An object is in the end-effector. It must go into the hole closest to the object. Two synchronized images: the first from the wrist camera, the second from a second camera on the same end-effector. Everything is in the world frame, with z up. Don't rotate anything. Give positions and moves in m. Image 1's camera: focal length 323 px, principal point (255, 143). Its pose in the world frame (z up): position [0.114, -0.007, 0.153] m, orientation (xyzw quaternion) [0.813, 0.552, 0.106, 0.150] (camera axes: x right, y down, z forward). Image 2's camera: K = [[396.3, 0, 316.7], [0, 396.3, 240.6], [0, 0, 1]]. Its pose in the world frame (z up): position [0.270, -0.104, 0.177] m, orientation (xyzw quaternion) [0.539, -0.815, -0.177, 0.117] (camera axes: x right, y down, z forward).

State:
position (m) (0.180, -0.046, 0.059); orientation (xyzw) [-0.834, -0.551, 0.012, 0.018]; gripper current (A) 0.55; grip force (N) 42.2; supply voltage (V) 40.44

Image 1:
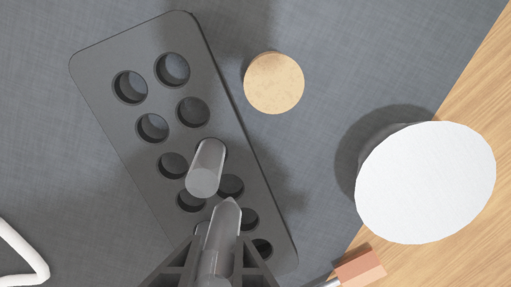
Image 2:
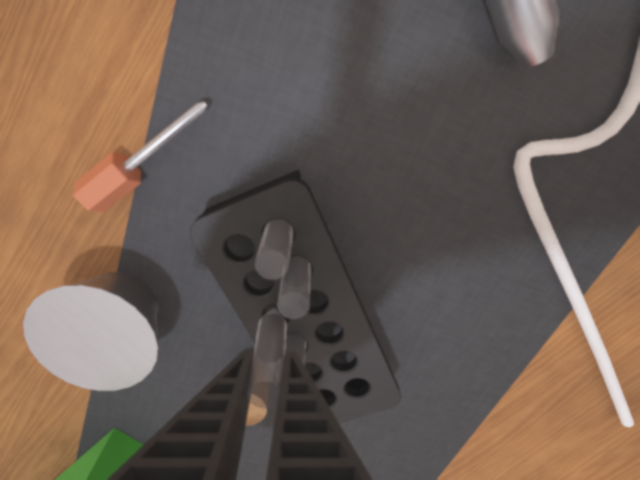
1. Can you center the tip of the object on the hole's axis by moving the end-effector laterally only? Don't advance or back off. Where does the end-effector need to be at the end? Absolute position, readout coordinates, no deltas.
(0.175, -0.045, 0.059)
